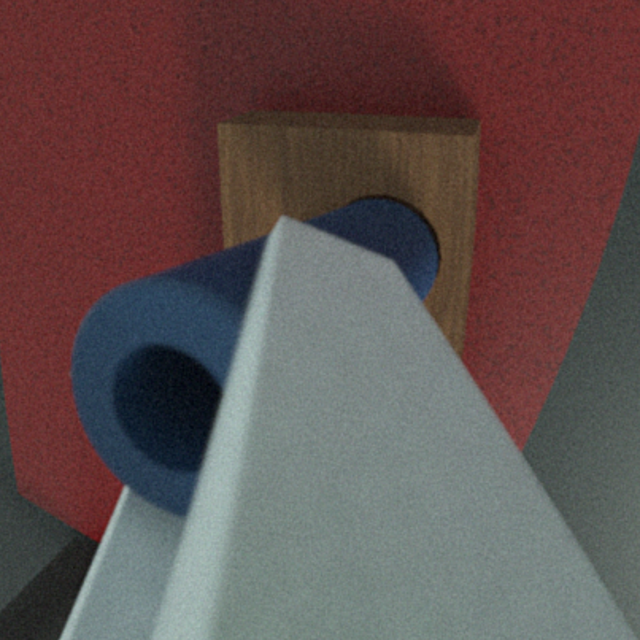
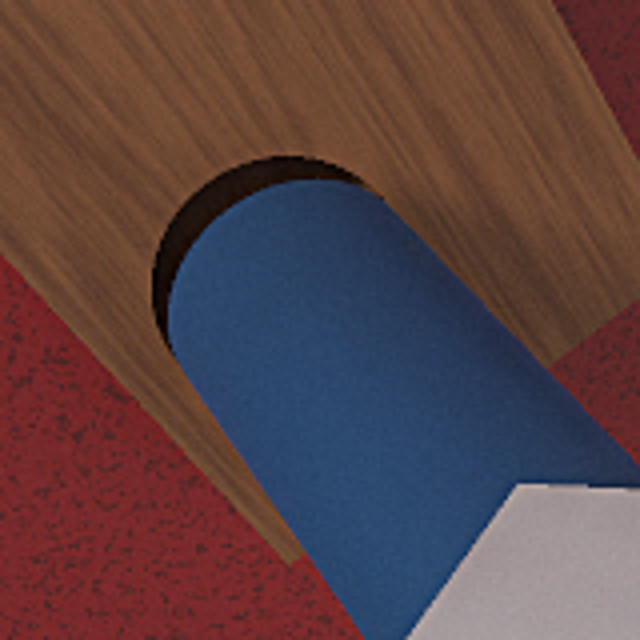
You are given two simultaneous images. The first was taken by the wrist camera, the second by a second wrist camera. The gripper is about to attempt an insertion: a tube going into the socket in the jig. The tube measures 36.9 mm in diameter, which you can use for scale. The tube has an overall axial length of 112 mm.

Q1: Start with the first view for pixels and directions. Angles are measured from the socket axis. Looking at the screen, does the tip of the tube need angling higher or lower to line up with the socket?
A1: Higher
